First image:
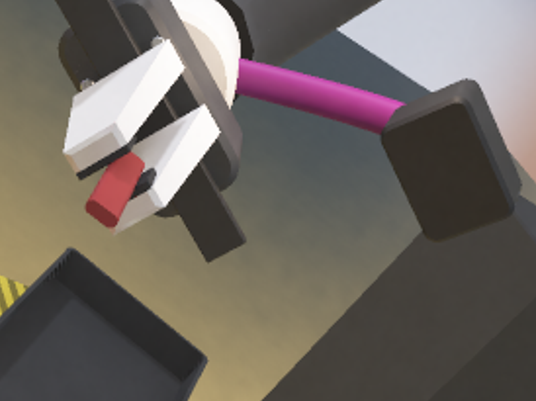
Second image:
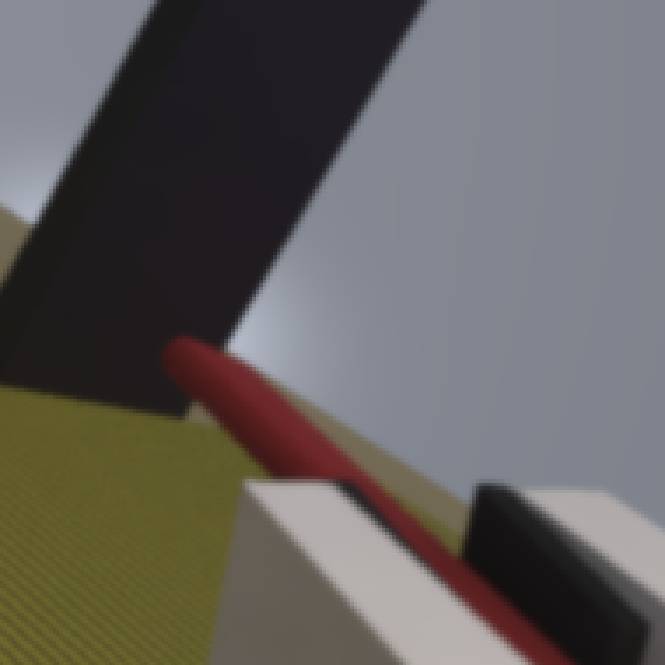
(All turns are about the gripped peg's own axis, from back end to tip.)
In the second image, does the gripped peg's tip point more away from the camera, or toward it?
Away
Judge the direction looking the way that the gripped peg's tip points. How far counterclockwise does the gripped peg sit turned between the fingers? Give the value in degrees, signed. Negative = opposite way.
-23
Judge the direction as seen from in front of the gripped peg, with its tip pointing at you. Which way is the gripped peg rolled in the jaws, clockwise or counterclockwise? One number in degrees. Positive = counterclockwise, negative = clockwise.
23
